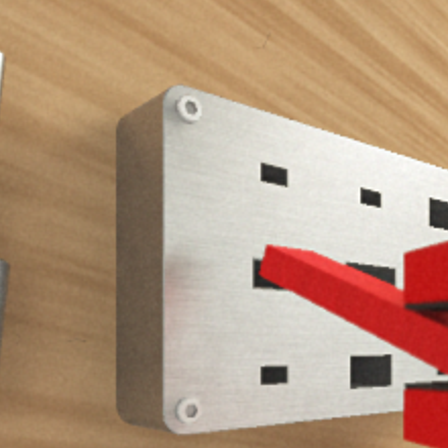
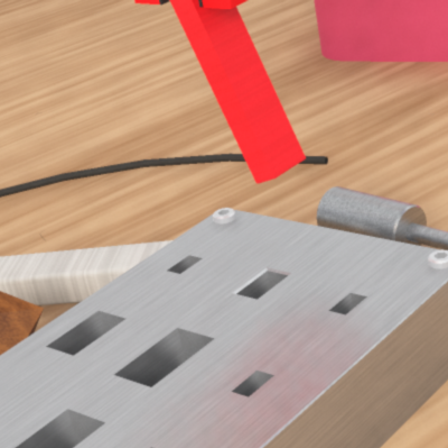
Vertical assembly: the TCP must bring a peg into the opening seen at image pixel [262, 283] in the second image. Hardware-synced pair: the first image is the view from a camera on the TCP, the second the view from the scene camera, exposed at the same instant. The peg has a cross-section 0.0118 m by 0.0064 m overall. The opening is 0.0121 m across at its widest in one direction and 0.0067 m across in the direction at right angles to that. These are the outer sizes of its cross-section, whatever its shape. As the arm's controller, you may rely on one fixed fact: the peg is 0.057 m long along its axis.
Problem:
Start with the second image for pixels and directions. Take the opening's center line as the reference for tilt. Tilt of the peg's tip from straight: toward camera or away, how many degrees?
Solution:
Toward, 15°
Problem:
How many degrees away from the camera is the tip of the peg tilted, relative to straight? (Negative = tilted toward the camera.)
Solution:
-15°
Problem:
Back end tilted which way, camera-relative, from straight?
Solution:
Away from the camera.
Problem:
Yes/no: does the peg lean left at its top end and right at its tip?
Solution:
yes
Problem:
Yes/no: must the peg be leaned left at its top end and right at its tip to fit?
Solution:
no
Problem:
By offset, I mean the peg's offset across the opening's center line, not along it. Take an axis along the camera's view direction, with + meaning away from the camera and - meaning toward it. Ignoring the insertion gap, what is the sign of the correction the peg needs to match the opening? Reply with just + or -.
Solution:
-
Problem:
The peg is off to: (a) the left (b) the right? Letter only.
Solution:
b
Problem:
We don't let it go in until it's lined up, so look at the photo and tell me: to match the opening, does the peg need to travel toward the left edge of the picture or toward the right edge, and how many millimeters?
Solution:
Toward the left edge, 9 mm
